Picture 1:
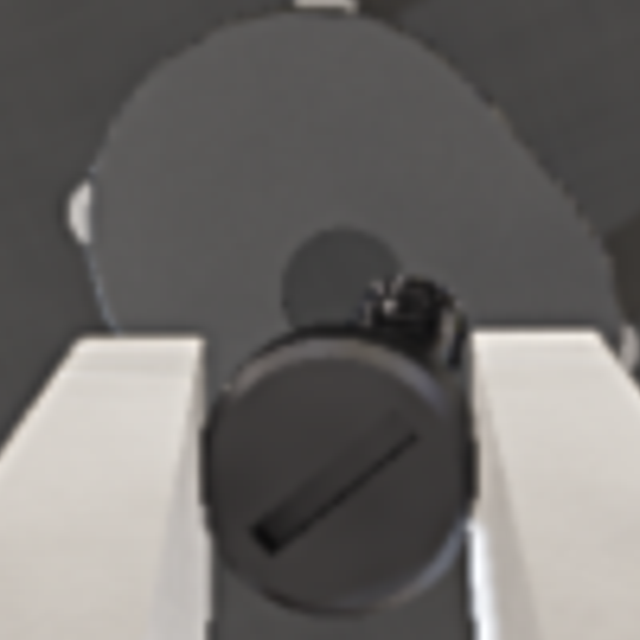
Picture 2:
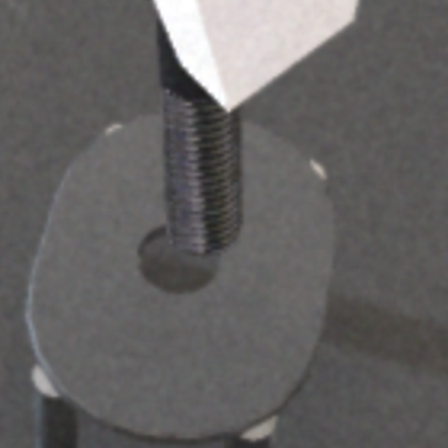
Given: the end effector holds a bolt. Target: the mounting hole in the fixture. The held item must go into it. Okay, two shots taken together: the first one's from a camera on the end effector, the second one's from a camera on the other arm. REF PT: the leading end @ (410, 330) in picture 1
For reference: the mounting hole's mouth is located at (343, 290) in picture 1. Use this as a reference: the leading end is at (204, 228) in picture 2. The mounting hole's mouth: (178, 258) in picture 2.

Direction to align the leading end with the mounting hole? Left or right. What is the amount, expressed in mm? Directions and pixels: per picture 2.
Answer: Left, 2.4 mm
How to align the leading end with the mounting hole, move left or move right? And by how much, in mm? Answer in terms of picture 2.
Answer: Left, 2.4 mm
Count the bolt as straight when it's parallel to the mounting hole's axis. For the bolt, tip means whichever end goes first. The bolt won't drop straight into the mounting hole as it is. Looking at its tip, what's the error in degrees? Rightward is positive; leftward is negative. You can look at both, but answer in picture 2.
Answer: +5°
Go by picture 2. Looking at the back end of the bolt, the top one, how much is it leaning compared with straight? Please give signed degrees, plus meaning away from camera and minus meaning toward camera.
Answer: +5°
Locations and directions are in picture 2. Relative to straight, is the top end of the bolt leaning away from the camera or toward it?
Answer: It leans 5 degrees away from the camera.
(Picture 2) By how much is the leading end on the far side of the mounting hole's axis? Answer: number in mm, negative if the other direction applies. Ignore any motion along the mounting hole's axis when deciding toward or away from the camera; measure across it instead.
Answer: -3.8
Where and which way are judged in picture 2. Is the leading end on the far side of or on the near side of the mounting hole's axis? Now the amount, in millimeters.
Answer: Near side, 3.8 mm
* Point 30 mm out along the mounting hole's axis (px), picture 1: (346, 371)
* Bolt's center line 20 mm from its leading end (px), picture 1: (380, 388)
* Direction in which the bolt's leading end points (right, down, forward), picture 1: [0.12, -0.24, 0.96]
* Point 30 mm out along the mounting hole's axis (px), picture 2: (192, 89)
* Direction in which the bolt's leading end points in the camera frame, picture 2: [0.07, 0.68, 0.73]
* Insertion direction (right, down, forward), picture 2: [0.00, 0.61, 0.79]
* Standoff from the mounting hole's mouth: 11.9 mm
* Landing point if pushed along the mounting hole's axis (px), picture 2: (198, 290)
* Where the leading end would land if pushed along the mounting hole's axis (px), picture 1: (405, 300)
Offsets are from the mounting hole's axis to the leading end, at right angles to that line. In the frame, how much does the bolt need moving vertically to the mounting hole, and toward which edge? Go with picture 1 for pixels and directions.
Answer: 0.7 mm, toward the top edge
